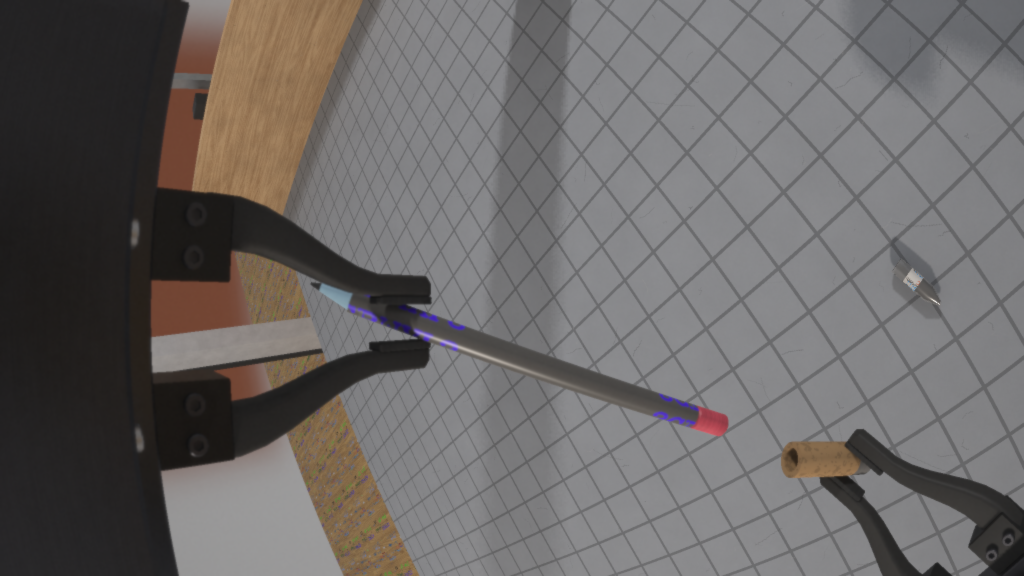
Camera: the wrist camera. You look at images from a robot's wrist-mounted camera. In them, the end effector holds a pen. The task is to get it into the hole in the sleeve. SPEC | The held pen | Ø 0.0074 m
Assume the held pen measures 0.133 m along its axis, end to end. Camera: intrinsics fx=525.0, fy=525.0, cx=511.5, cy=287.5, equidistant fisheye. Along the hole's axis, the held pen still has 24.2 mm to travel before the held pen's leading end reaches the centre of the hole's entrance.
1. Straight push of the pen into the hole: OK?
No. Tilt the pen's back end 11 degrees down in the image and 9 degrees away from the camera, pivoting on its leading end. Move the pen 0.0109 m down in the image and 0.0061 m toward the camera. Then guide it straight in.
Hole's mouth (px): (791, 459)
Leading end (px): (723, 425)
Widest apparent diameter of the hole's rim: 24 px
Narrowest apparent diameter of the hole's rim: 14 px
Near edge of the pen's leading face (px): (728, 426)
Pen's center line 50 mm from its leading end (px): (590, 383)
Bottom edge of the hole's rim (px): (790, 471)
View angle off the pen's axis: 53 degrees
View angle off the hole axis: 54 degrees
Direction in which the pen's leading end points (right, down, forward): [0.92, 0.35, 0.17]
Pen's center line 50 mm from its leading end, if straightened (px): (575, 416)
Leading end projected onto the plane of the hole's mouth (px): (782, 427)
